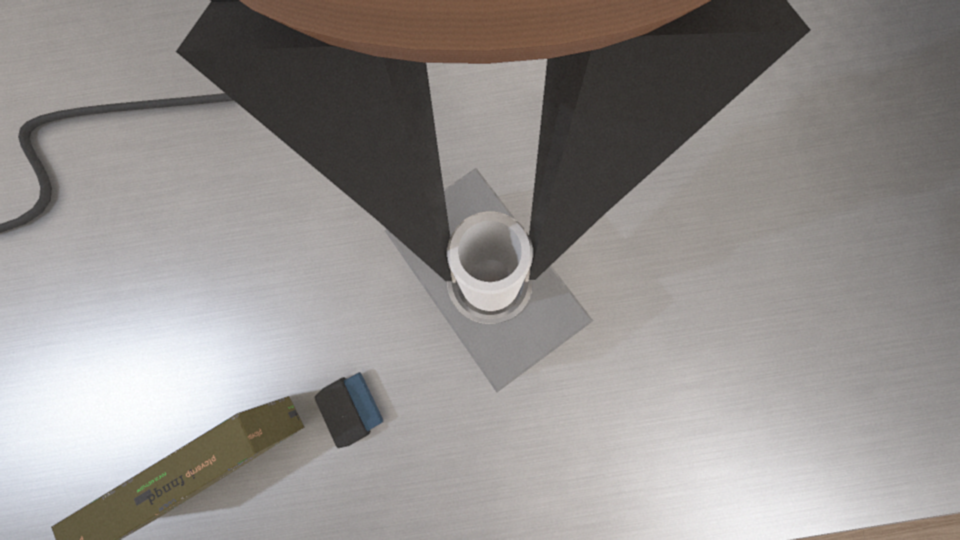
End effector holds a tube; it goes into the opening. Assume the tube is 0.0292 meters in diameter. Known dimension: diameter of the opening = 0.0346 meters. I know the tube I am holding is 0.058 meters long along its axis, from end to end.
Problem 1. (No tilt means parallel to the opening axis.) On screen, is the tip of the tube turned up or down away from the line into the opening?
down

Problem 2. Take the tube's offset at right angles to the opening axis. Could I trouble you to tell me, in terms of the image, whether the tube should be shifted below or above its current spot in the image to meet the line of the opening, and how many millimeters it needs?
Above, 0.8 mm
